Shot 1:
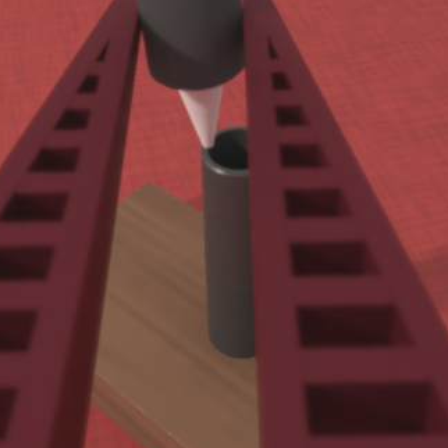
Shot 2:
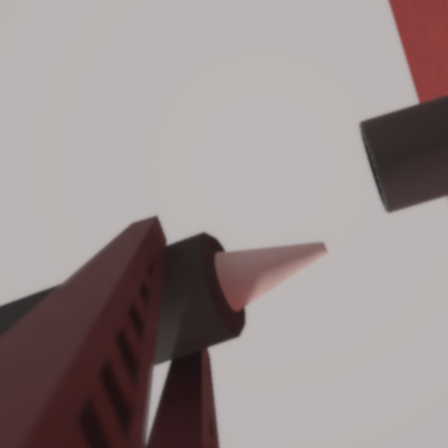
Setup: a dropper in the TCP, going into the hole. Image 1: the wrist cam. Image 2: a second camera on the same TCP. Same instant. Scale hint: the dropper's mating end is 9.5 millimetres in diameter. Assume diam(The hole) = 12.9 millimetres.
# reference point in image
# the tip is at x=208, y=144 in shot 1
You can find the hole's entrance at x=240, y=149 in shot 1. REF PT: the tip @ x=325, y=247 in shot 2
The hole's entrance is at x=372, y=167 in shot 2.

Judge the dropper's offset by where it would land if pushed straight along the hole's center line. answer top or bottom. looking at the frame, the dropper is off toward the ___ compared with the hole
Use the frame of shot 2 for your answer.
bottom
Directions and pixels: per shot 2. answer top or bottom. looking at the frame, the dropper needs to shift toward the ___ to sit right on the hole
top
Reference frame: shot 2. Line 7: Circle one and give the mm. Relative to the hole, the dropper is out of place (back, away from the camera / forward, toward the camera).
Forward, toward the camera, 9.4 mm
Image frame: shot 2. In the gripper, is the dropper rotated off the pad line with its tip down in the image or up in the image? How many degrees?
4.4 deg up
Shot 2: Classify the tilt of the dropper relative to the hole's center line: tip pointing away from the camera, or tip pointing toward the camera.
Toward
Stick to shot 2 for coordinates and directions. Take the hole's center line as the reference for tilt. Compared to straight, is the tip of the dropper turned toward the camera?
Yes
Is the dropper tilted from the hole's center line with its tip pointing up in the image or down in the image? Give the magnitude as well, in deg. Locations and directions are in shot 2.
3.1 deg up
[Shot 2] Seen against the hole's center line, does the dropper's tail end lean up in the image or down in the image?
Down
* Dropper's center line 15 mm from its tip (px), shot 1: x=199, y=72
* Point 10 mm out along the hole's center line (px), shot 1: x=239, y=107
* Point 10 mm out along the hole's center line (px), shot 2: x=313, y=185
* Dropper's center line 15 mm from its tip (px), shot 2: x=233, y=279
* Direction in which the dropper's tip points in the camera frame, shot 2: [0.93, -0.34, -0.14]
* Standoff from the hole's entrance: 10.8 mm
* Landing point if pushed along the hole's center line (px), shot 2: x=393, y=227
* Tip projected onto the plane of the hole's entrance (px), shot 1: x=209, y=191
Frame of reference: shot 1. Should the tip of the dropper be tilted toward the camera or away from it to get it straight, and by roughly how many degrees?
Away from the camera, 3.0°
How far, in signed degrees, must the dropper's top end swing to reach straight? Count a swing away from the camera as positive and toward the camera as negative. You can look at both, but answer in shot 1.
-3.0°
